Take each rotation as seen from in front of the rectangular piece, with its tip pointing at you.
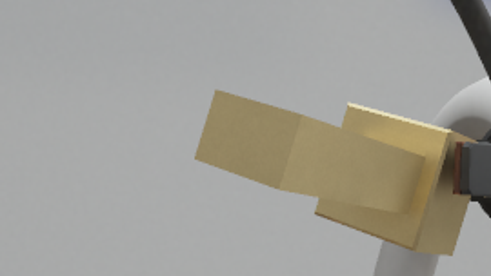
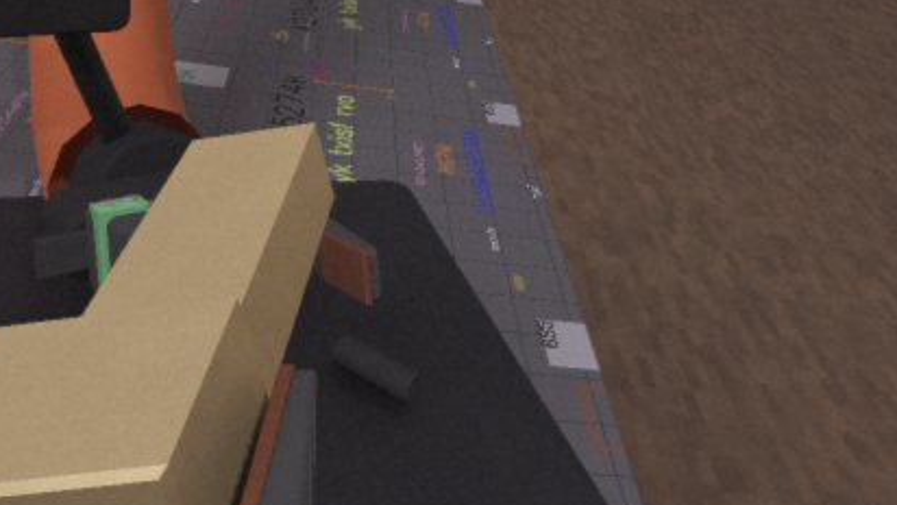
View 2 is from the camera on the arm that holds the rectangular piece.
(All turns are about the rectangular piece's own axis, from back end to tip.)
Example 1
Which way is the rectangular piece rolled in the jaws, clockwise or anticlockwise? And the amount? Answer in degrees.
Clockwise, 13 deg
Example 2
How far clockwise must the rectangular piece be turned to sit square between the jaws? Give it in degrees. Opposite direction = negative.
-13
